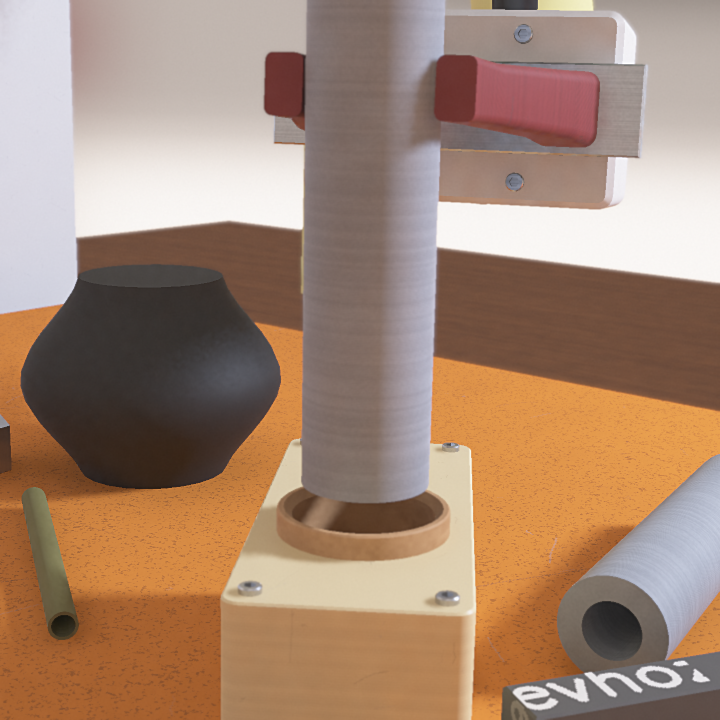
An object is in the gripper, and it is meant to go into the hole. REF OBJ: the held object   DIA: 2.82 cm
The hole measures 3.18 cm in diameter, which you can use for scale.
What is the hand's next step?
It's lined up and straight, so guide it straight in.
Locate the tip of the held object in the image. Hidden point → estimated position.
[364, 481]
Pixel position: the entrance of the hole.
[363, 505]
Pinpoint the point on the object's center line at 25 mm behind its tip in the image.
[367, 372]
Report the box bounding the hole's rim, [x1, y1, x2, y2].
[292, 482, 434, 530]
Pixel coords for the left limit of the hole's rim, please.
[292, 503]
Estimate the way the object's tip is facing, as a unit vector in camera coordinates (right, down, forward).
[-0.02, 0.97, 0.22]
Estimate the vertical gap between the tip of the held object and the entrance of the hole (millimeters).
5.3
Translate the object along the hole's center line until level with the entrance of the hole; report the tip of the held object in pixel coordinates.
[364, 504]
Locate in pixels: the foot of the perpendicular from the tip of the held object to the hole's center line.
[364, 482]
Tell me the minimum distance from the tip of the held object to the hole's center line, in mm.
0.7
